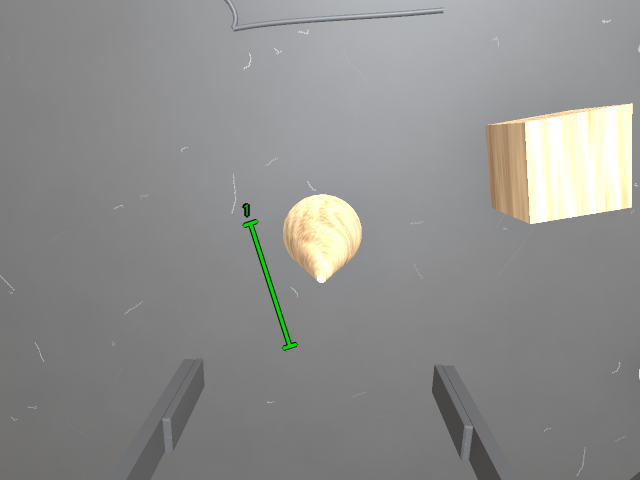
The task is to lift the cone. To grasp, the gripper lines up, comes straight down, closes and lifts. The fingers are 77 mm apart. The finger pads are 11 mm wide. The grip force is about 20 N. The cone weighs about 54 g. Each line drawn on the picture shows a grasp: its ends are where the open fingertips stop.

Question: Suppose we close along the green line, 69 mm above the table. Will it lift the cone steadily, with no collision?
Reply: No
